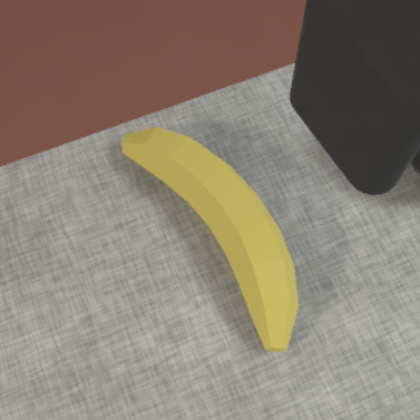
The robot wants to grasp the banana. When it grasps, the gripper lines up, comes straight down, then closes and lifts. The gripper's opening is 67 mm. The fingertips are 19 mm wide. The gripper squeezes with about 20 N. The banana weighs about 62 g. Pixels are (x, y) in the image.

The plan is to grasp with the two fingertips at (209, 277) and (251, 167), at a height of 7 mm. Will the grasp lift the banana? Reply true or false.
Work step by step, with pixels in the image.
Way in: clear.
The fingers overlap it by 19 mm from their tips.
Width at the pads: 38 mm
Once gripped, the pads press on it head-on.
Weight: about 62 g
Center of mass: (224, 215), 4 mm horizontally from the middle of where it's gripped
The pads can hold that.
Answer: true
